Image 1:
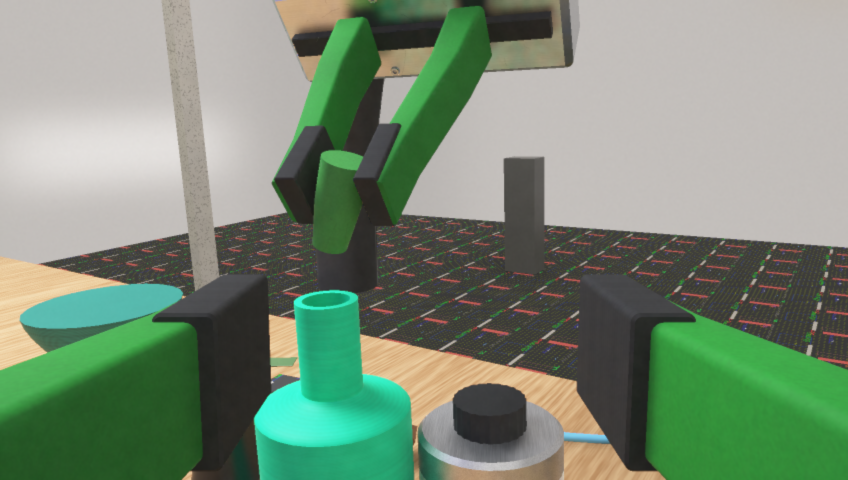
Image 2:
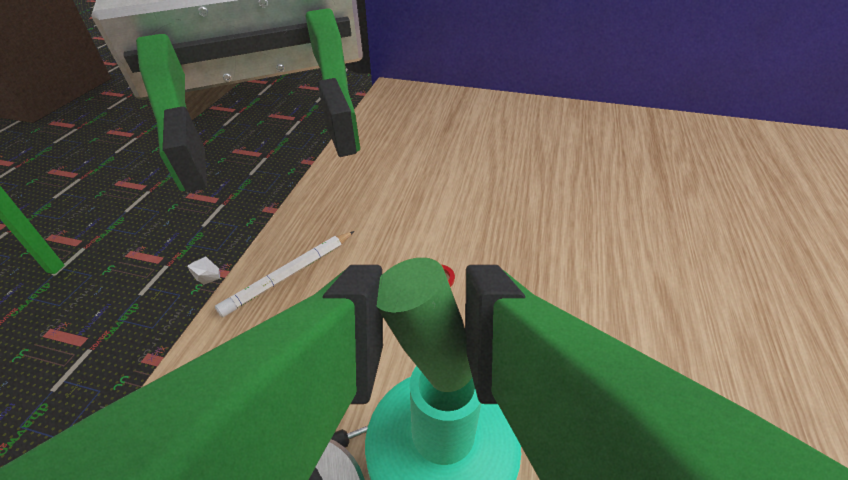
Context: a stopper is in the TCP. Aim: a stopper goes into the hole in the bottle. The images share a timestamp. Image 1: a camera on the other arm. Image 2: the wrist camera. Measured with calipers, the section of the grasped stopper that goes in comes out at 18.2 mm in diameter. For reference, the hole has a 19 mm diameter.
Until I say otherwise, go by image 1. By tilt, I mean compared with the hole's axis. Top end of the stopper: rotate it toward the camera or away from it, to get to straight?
Away
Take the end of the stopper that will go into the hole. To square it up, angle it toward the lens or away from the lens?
Toward the lens
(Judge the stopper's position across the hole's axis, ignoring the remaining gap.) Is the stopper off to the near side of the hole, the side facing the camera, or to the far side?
far
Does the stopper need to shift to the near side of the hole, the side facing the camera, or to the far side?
near
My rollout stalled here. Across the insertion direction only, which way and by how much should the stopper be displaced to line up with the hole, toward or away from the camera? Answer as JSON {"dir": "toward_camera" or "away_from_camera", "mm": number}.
{"dir": "toward_camera", "mm": 6}
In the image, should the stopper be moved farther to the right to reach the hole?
No
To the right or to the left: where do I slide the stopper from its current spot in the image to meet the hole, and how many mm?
To the left, 3 mm
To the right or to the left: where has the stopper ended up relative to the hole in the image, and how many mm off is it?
To the right, 3 mm
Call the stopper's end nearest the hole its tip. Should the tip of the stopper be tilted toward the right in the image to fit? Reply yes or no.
yes
